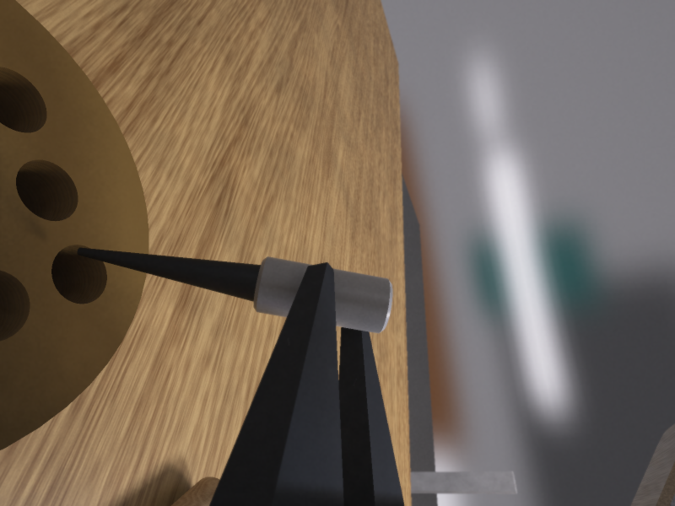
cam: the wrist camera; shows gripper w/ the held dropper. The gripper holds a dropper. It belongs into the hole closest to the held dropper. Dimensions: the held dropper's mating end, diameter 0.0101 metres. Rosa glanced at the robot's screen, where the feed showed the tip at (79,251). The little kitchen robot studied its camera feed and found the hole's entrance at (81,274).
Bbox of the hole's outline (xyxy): [51, 244, 107, 303]
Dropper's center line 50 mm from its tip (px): (269,285)
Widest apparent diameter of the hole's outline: 61 px
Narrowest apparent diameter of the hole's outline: 54 px
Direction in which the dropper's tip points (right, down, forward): [-0.98, -0.18, -0.08]
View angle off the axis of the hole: 39 degrees
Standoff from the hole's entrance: 6.0 mm
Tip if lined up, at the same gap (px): (97,270)
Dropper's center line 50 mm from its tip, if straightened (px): (242,210)
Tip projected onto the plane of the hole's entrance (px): (63,255)

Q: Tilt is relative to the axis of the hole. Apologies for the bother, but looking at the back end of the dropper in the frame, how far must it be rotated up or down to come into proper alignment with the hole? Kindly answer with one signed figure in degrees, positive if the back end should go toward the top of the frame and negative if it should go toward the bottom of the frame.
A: +24°

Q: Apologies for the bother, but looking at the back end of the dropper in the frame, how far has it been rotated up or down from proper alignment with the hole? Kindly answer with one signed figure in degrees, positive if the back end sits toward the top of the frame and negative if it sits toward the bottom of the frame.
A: -24°

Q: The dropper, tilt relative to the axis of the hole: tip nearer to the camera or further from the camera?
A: Nearer

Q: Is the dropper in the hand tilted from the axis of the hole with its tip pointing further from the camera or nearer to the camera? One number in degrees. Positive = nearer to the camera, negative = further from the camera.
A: 21

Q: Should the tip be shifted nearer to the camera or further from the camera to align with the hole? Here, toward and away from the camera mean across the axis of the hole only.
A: Further

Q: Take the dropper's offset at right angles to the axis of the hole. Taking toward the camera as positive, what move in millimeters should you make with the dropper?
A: -3.4 mm

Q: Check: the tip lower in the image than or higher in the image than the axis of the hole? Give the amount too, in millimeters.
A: Higher, 6.0 mm

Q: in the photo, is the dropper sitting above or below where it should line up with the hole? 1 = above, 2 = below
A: 1
